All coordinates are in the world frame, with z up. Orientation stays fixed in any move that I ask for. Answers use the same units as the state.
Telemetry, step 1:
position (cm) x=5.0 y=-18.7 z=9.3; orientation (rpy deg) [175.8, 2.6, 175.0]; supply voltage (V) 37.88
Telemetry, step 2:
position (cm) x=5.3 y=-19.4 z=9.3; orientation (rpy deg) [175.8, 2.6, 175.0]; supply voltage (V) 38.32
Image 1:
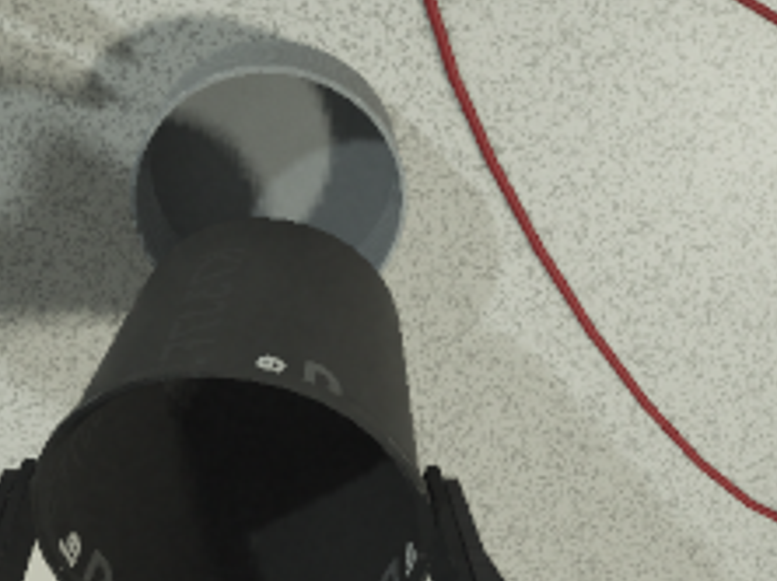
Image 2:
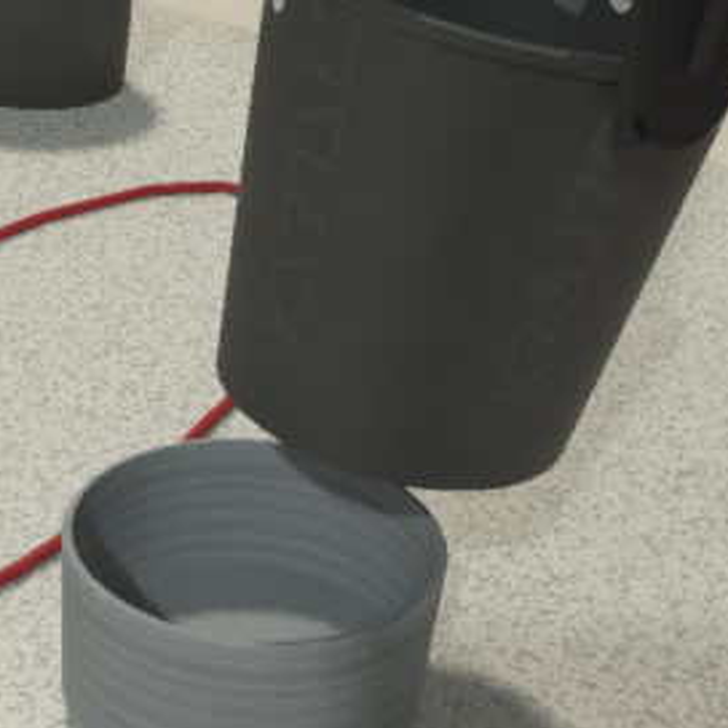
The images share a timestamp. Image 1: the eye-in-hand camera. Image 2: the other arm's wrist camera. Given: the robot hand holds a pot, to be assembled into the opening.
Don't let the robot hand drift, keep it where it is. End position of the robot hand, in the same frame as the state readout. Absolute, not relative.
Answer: x=5.3 y=-19.4 z=9.3

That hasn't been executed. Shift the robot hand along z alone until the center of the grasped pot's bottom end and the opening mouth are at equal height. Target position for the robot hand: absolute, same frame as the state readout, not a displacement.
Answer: x=5.3 y=-19.4 z=7.4

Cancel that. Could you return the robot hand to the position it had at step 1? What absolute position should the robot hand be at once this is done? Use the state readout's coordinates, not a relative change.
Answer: x=5.0 y=-18.7 z=9.3
